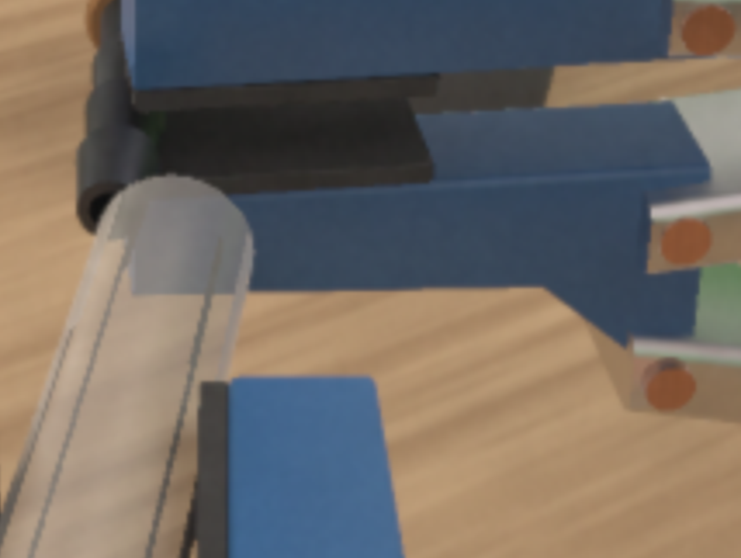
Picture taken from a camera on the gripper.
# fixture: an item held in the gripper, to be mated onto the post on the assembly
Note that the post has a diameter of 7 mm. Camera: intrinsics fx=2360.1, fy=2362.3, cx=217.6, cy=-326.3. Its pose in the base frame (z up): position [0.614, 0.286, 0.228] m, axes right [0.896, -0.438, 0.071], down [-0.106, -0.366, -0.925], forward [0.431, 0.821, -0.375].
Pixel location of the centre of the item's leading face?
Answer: [175, 245]
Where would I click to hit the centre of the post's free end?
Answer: [110, 210]
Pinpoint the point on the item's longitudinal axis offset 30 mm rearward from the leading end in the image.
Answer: [112, 476]
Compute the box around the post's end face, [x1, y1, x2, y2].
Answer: [76, 181, 145, 240]
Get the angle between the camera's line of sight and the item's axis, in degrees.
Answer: 30 deg
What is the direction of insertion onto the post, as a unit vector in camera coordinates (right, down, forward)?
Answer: [0.04, -0.36, 0.93]
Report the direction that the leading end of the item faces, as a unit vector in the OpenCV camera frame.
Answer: [0.12, -0.27, 0.95]
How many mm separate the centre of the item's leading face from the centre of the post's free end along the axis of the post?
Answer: 2.3 mm
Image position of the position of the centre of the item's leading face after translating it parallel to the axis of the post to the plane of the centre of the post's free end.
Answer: [177, 228]
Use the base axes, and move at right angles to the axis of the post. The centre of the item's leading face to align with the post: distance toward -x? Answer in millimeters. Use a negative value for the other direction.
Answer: 4.6
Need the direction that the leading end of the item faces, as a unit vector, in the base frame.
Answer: [0.55, 0.83, -0.10]
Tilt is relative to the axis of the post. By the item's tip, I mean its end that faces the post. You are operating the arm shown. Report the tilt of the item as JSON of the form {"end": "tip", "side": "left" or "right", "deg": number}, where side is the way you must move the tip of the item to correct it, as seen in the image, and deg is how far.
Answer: {"end": "tip", "side": "left", "deg": 5}
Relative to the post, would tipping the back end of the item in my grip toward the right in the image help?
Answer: Yes
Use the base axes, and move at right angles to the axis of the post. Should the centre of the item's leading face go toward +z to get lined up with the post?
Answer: yes
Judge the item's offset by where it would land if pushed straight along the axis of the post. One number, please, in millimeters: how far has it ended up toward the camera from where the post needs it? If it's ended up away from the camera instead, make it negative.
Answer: -0.8 mm
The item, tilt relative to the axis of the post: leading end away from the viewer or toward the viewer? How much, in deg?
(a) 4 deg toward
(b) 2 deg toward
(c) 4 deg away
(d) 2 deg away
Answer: c
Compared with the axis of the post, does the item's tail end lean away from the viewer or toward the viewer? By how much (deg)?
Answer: toward, 4 deg
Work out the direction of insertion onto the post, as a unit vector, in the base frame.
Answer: [0.48, 0.88, -0.02]
